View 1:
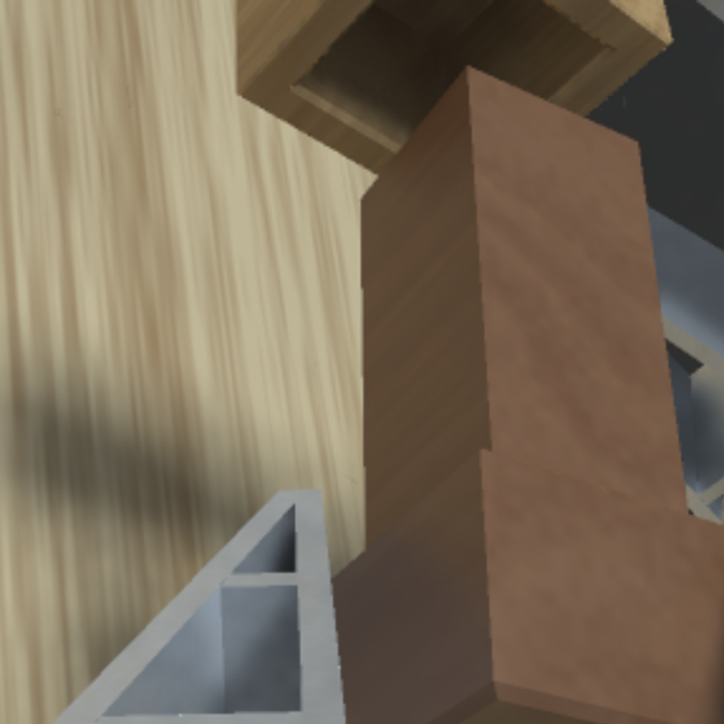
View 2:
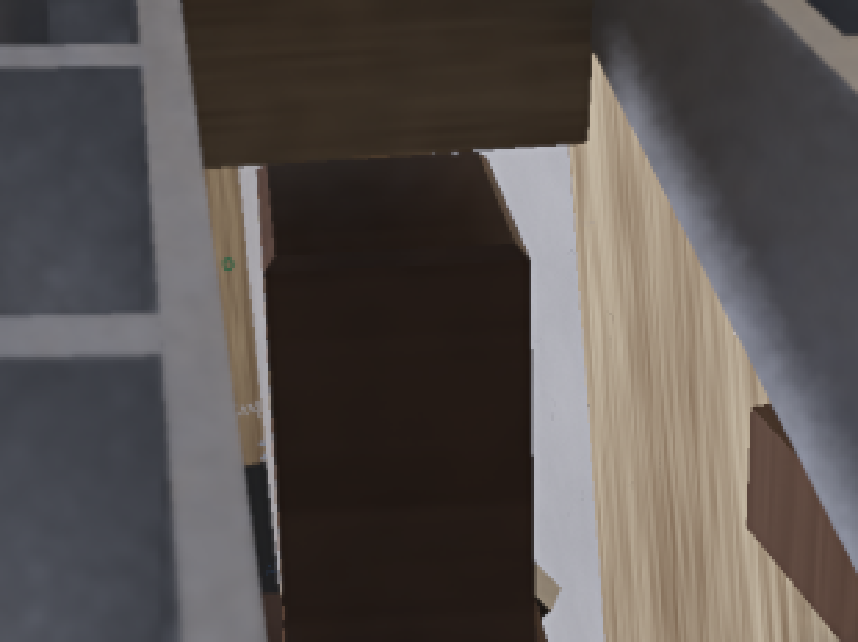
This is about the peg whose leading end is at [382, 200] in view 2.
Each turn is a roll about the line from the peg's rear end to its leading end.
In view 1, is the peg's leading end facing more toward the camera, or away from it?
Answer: away
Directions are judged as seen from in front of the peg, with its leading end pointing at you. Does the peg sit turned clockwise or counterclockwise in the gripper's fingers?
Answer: counterclockwise
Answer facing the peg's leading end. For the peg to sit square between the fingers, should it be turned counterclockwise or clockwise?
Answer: clockwise
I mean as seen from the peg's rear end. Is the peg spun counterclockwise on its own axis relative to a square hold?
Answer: no
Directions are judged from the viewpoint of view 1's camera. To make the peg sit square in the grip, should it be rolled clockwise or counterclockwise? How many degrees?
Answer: 27.8° counterclockwise
